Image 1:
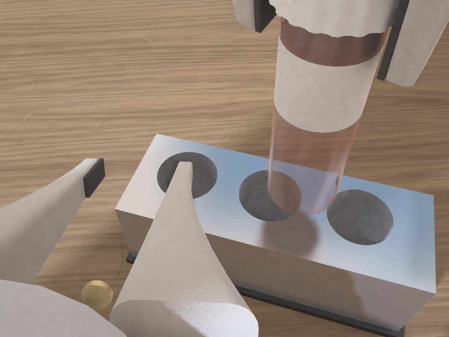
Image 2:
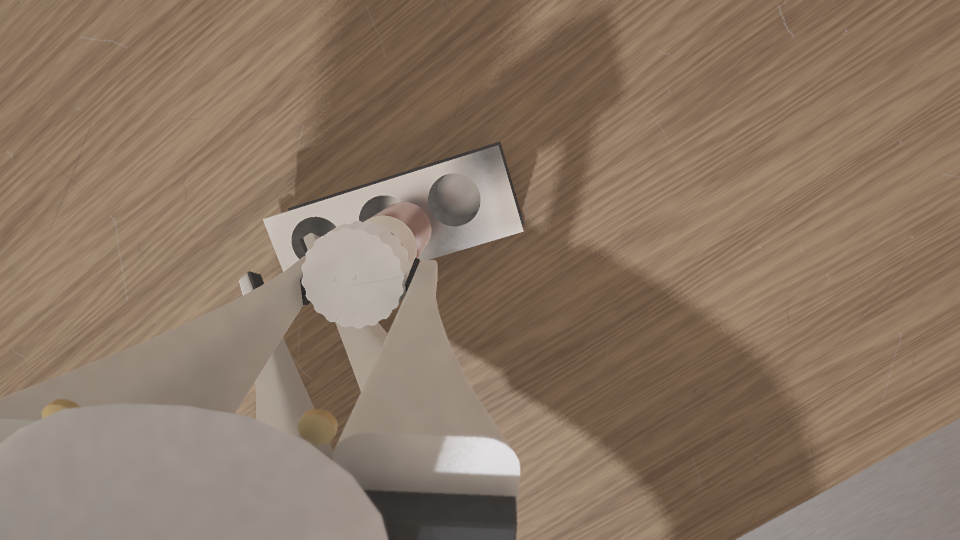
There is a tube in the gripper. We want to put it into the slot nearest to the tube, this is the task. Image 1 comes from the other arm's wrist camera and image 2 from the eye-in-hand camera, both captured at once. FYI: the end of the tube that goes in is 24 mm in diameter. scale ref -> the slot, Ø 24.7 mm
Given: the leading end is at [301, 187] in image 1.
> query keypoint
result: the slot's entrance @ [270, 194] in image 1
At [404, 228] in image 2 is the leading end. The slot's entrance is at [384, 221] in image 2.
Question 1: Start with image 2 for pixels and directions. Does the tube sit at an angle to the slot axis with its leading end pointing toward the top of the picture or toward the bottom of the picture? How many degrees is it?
2° up

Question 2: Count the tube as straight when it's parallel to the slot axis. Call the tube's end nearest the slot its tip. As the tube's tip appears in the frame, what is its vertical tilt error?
Tip tilted up

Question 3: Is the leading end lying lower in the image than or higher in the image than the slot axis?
lower

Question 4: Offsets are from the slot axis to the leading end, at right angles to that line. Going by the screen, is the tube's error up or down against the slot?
The error is down on the screen.

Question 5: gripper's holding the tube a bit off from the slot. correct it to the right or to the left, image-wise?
to the left

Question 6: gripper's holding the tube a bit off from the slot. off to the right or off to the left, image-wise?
to the right

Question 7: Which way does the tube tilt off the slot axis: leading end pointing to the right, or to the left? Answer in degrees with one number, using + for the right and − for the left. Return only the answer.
1
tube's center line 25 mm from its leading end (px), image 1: [310, 140]
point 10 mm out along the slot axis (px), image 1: [272, 179]
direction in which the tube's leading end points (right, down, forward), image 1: [0.04, 0.61, 0.79]
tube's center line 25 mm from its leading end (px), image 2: [393, 239]
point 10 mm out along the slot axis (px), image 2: [380, 224]
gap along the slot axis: 15 mm
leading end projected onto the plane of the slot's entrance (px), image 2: [410, 224]
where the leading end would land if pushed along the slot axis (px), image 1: [295, 211]

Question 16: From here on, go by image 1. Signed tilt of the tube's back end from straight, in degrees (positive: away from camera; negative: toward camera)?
-2°

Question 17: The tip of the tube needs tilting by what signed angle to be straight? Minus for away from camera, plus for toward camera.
+2°
